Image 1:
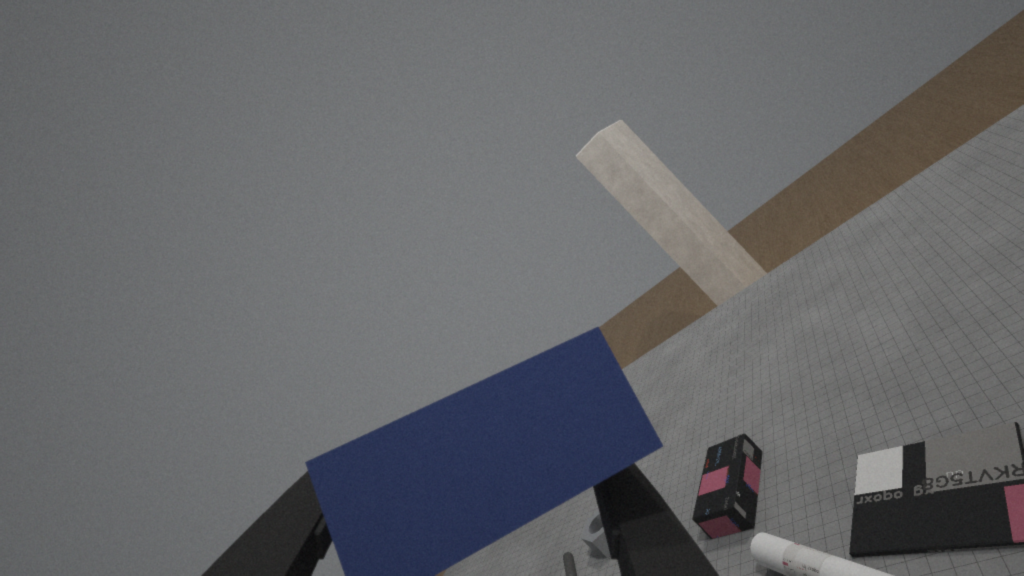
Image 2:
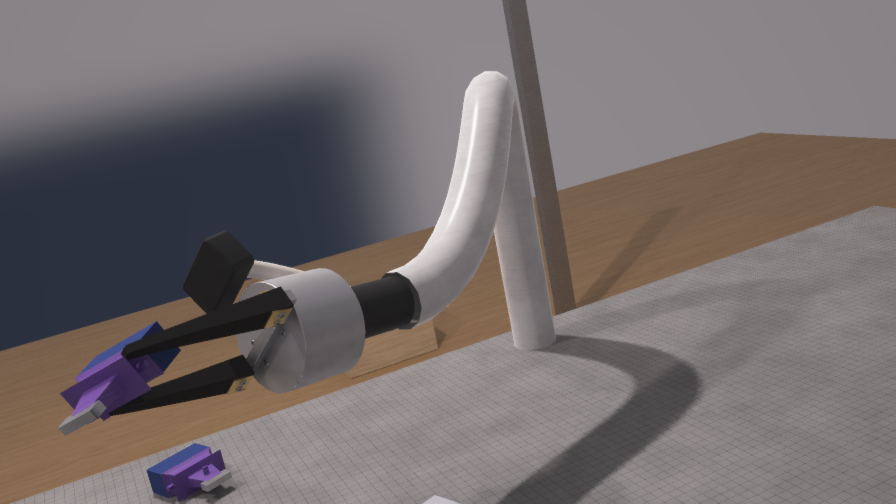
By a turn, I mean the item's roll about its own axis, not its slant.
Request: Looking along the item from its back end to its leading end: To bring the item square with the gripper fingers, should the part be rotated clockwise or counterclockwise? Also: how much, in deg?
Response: clockwise, 26°
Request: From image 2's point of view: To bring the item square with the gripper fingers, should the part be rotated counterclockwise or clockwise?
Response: counterclockwise
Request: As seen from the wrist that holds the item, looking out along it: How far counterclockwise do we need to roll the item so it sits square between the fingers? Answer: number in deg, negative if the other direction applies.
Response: -26
